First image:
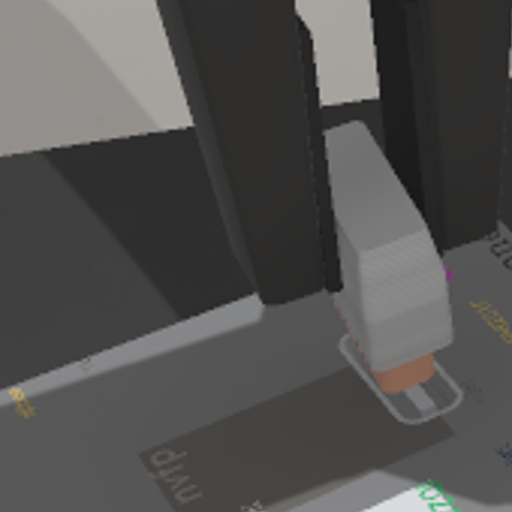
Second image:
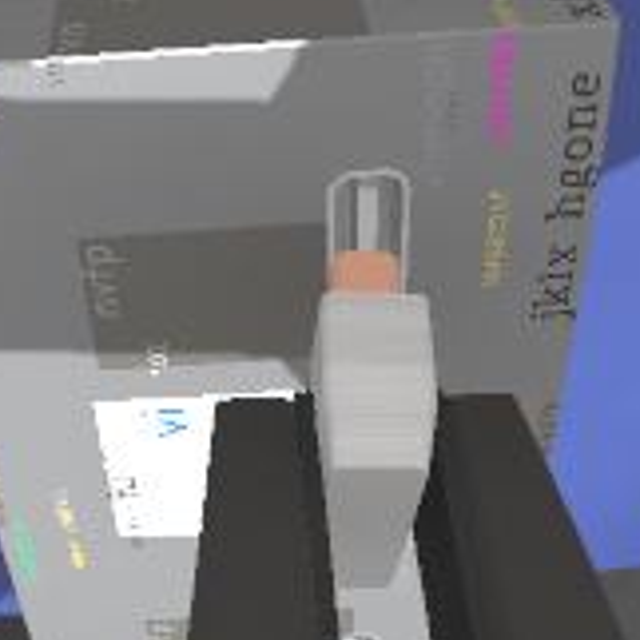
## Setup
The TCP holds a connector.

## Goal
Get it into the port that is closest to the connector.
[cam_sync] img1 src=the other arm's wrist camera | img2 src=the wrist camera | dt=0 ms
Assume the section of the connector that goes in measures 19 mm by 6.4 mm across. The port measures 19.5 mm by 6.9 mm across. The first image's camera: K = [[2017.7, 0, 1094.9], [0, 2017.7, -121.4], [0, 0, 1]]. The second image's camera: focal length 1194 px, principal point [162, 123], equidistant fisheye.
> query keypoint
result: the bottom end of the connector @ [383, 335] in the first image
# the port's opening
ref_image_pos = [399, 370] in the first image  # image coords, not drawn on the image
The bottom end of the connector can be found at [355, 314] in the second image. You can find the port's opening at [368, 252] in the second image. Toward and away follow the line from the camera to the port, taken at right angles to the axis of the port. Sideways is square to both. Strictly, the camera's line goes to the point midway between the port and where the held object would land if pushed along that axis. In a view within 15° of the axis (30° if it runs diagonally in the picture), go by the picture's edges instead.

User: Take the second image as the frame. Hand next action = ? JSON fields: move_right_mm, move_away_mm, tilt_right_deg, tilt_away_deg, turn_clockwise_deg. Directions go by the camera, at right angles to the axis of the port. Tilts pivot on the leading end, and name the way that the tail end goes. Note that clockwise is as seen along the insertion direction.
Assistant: {"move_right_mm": 2.4, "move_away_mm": -1.3, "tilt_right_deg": 5, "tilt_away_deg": -6, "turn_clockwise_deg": -5}
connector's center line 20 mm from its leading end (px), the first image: [364, 214]
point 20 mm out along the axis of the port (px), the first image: [385, 237]
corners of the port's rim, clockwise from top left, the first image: [338, 340], [391, 318], [463, 400], [408, 424]
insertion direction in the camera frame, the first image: [-0.06, 0.90, 0.44]
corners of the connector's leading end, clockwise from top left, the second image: [333, 247], [401, 250], [375, 373], [314, 371]
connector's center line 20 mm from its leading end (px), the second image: [362, 486]
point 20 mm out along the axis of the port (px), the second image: [395, 392]
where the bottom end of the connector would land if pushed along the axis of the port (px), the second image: [347, 266]
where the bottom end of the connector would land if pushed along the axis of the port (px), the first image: [389, 384]
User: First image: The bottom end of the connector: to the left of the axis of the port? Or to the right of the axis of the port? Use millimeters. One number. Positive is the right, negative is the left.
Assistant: -1.4
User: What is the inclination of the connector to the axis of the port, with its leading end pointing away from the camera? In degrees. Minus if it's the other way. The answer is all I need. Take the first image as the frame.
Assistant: 8
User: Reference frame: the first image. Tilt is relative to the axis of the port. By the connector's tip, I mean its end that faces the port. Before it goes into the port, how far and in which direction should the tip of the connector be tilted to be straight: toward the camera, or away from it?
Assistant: 8° toward the camera
